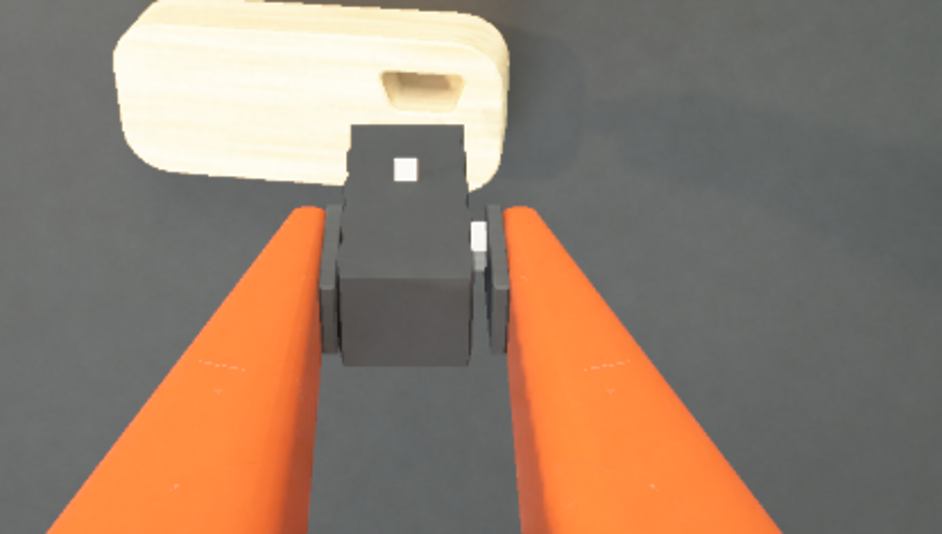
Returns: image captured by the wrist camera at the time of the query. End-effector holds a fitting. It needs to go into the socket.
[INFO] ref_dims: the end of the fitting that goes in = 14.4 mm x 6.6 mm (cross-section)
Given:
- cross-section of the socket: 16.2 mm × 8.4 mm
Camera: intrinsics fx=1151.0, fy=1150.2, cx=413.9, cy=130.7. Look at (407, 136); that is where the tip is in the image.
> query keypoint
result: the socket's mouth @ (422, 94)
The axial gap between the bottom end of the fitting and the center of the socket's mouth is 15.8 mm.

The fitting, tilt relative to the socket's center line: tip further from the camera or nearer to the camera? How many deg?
2.5° further

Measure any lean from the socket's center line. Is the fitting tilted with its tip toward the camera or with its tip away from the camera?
It's tilted 2.5° with its tip away from the camera.

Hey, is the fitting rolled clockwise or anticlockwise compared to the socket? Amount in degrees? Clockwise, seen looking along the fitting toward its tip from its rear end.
0.0°

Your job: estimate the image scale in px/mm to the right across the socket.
5.2

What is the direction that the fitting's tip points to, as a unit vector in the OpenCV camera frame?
[0.00, -0.48, 0.88]

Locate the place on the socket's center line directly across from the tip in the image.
(409, 134)

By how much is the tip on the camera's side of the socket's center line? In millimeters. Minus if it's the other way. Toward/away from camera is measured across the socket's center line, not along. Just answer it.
-0.6

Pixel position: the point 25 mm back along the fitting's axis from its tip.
(406, 212)

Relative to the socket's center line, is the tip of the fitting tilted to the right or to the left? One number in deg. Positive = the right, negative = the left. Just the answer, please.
-8.1

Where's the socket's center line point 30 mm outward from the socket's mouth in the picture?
(397, 175)

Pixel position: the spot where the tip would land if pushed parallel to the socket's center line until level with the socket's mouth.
(419, 96)
